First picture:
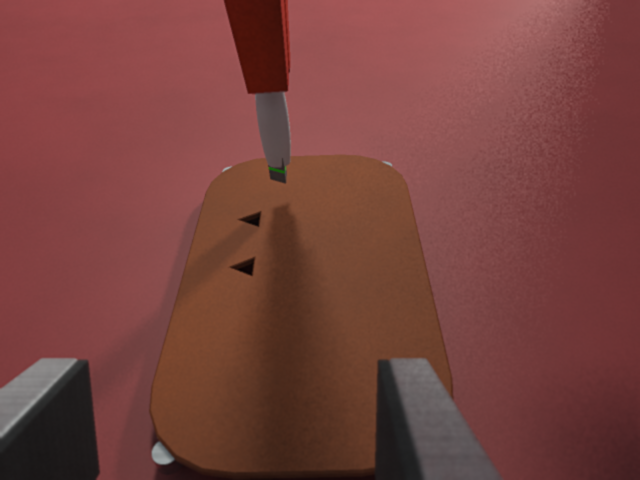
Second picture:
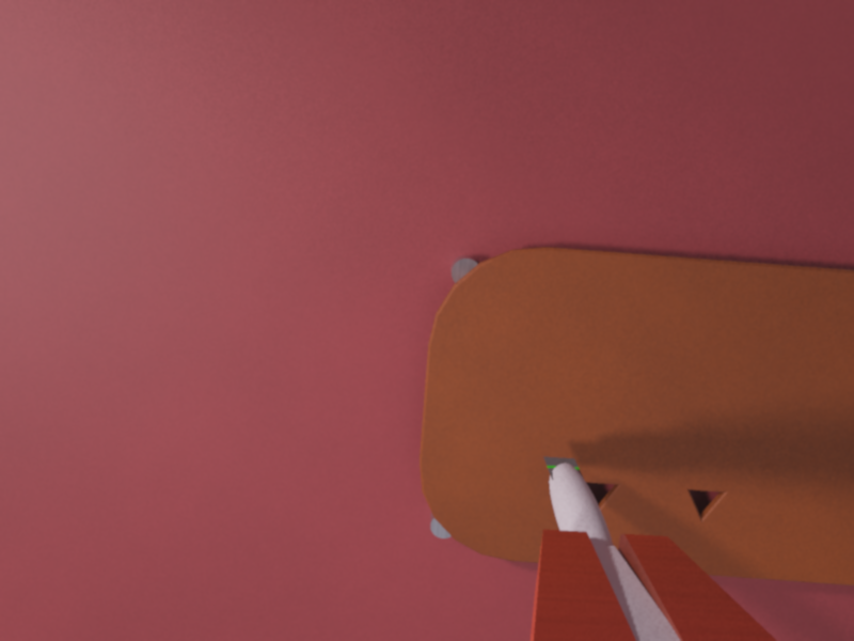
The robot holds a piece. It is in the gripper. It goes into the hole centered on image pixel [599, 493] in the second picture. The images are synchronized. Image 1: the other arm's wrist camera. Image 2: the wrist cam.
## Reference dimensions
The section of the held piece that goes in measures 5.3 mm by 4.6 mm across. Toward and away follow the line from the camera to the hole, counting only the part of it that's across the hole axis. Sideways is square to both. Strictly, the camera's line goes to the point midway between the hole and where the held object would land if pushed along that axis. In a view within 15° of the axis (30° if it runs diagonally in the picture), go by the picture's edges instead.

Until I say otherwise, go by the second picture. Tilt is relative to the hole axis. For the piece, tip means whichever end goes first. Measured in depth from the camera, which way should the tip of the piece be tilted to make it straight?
Away from the camera
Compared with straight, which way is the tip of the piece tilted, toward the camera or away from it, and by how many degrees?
Toward the camera, 2°
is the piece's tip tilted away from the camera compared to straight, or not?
no
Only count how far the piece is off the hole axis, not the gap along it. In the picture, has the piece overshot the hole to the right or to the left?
It has overshot to the left.
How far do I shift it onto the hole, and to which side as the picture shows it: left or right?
4.9 mm to the right
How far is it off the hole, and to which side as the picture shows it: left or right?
4.9 mm to the left
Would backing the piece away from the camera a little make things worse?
No
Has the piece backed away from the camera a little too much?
No
